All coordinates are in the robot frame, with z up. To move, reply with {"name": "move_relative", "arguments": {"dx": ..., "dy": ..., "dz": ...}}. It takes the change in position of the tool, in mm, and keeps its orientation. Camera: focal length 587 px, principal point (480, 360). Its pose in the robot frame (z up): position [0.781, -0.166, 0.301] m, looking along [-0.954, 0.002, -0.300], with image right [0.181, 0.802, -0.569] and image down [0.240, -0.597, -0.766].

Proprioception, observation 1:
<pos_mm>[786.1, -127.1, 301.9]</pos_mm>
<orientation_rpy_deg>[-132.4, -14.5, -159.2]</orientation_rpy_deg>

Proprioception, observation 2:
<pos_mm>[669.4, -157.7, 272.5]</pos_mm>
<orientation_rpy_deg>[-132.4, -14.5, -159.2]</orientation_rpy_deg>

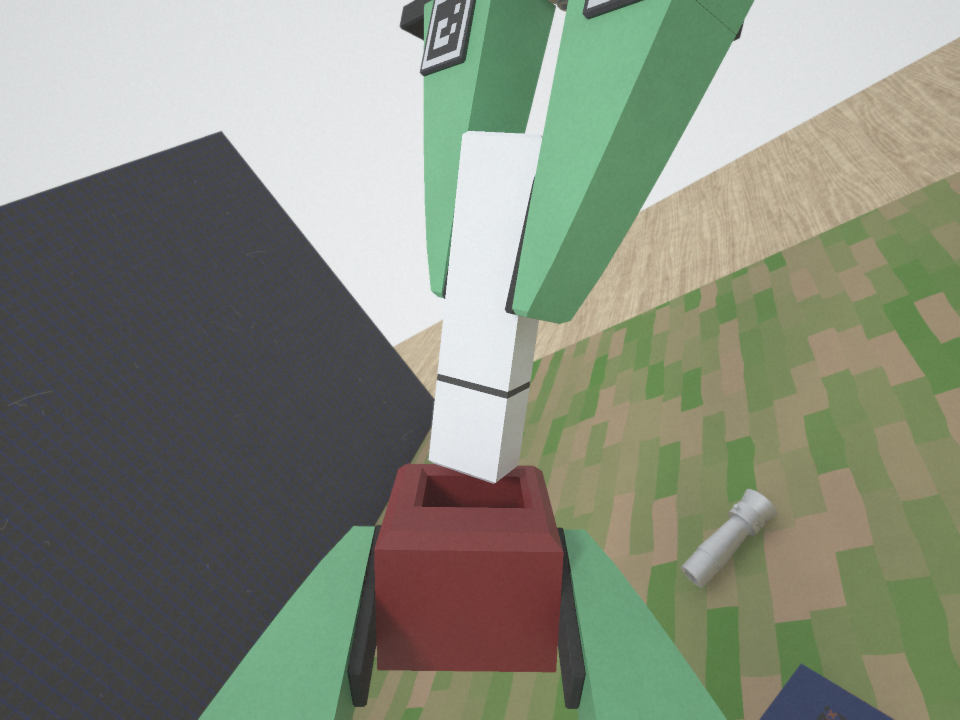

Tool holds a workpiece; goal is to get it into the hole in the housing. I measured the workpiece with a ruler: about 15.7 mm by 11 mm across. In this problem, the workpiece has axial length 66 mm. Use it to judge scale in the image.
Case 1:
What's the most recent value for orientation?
[-132.4, -14.5, -159.2]

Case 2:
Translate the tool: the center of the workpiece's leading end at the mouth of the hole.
{"name": "move_relative", "arguments": {"dx": 3.4, "dy": -2.2, "dz": -2.1}}
